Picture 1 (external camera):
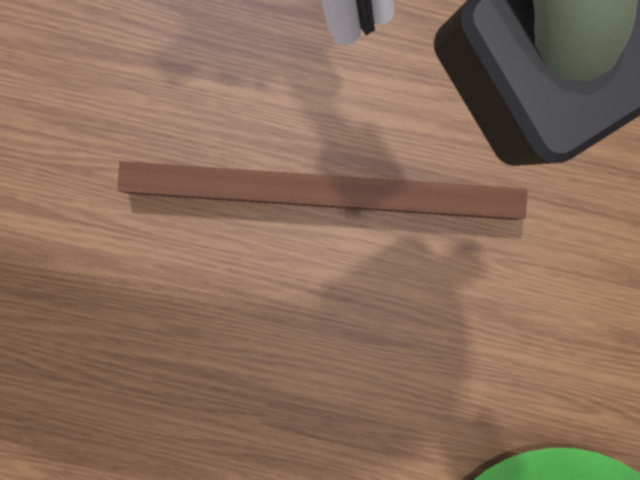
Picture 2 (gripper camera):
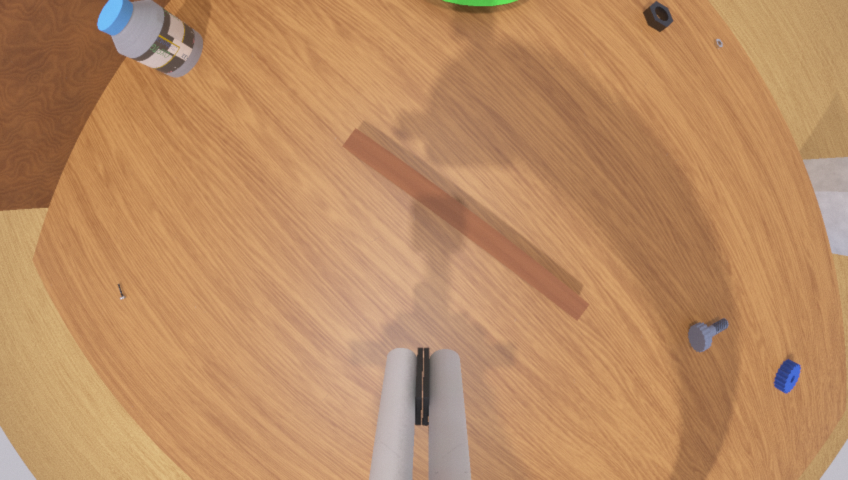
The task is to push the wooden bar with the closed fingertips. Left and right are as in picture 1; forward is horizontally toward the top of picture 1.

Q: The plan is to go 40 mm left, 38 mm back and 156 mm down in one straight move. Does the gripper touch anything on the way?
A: Yes.
